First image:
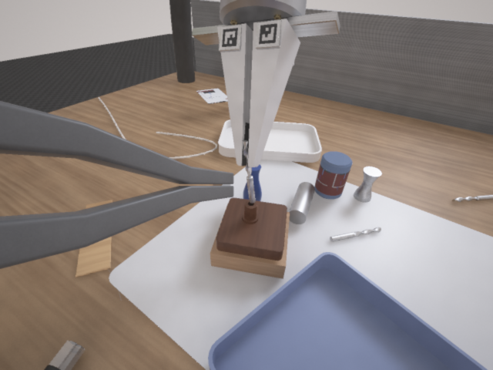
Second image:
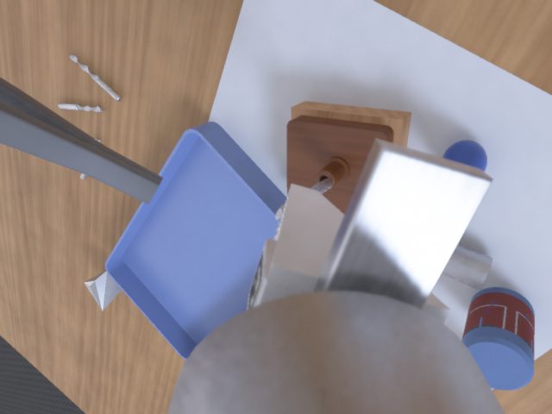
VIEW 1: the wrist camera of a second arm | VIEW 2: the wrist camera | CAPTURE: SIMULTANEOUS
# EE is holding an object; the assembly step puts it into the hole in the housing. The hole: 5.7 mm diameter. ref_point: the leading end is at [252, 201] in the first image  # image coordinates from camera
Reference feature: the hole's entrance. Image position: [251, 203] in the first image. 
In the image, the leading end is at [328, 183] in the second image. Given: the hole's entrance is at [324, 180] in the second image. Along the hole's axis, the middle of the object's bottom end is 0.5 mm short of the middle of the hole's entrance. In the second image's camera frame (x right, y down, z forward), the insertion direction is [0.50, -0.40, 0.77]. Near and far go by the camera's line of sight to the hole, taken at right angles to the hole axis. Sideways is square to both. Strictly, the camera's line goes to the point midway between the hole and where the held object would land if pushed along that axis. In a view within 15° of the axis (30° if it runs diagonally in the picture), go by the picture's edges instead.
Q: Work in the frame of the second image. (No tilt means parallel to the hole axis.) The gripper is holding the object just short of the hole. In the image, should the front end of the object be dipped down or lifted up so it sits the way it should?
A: up
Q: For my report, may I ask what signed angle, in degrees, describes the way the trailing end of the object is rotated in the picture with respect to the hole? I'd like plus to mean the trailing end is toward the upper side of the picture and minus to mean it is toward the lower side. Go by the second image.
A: +4°
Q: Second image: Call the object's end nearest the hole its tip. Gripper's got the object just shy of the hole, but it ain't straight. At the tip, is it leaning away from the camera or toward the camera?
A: Away
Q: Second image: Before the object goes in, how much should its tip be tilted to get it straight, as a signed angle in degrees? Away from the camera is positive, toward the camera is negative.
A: -9°
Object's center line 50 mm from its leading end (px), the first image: [246, 151]
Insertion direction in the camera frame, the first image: [-0.03, 0.79, 0.62]
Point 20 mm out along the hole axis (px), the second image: [307, 194]
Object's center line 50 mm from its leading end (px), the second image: [288, 208]
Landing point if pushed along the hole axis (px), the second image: [328, 183]
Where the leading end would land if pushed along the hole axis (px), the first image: [252, 202]
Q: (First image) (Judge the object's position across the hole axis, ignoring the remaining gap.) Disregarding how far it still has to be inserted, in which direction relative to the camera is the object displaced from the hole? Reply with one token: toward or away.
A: away
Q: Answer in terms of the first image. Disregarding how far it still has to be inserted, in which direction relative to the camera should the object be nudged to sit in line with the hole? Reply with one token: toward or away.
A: toward
